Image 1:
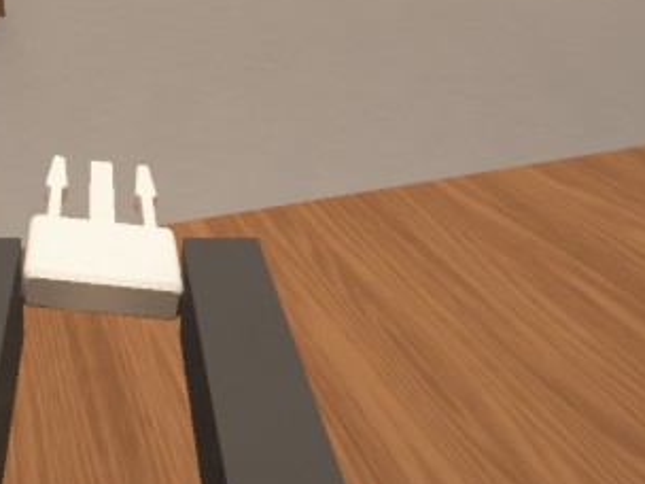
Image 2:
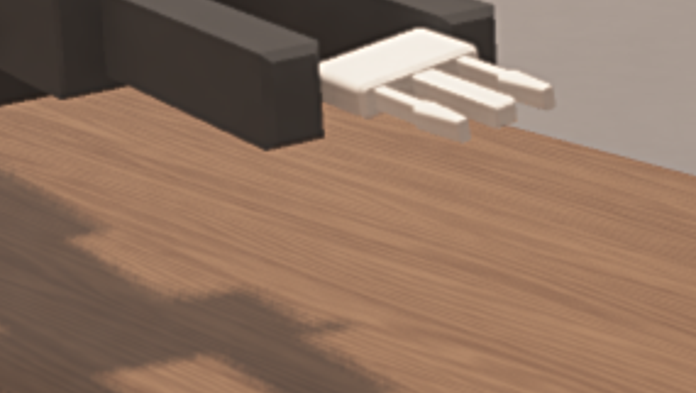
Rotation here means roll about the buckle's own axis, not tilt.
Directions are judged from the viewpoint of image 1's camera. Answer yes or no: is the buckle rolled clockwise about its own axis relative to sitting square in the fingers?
yes
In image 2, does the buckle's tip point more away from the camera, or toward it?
toward
